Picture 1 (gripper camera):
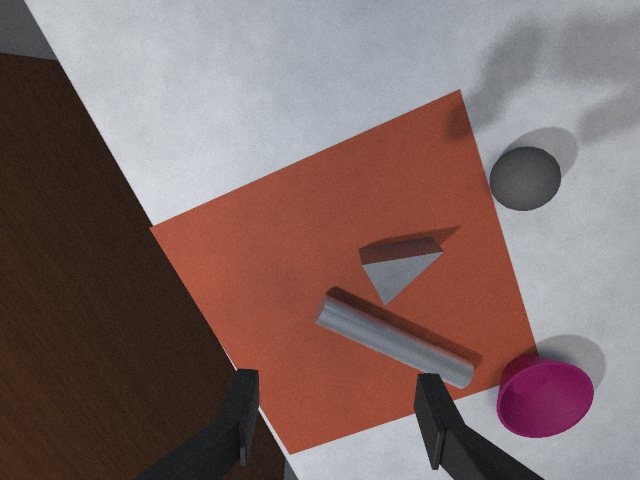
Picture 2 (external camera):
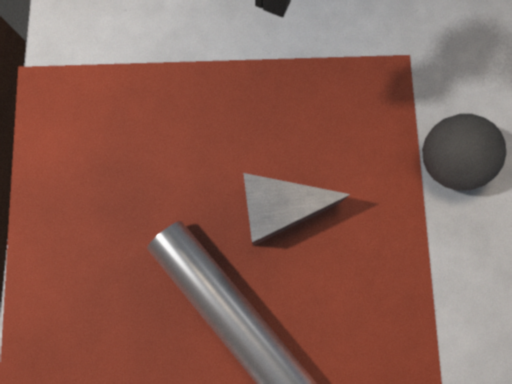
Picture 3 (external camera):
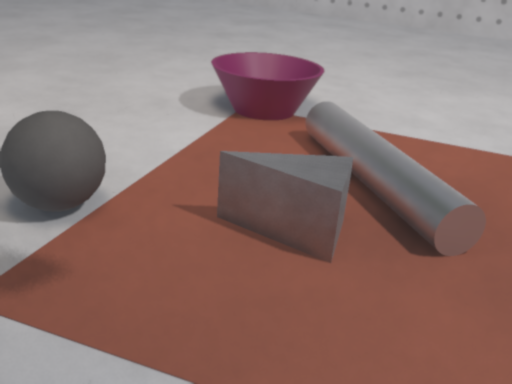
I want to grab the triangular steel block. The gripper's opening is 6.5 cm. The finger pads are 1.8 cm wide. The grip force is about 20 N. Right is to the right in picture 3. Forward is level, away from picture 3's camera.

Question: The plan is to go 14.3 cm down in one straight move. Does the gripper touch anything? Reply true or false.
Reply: false
